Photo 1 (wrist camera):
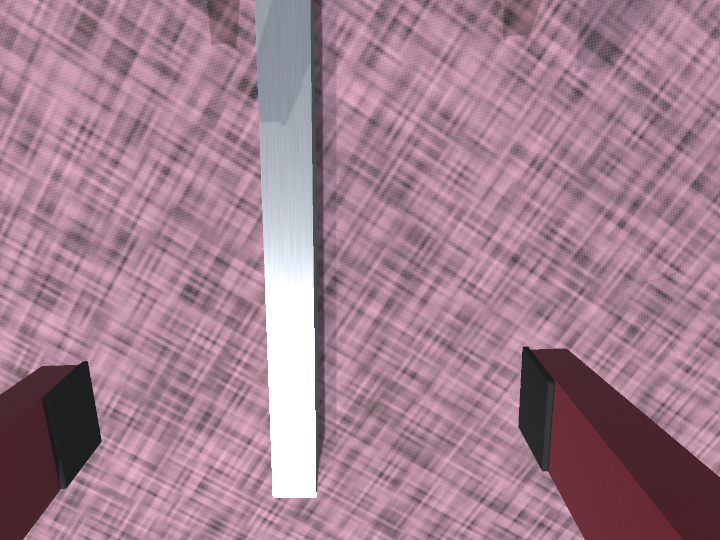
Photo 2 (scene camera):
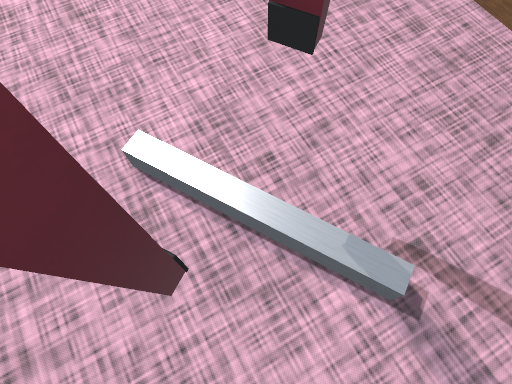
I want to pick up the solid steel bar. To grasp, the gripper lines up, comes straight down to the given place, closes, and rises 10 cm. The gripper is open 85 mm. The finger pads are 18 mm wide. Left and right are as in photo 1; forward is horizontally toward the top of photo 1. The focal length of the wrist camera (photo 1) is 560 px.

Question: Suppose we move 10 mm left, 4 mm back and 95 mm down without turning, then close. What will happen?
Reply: It's held firmly, and lifts cleanly.

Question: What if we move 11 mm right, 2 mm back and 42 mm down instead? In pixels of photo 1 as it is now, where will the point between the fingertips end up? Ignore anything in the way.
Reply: [358, 327]

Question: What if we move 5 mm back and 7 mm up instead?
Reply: [306, 438]

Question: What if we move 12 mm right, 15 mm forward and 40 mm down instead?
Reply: [363, 267]

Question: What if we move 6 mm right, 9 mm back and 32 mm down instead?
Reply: [341, 366]

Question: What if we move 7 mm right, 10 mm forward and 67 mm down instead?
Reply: [344, 261]
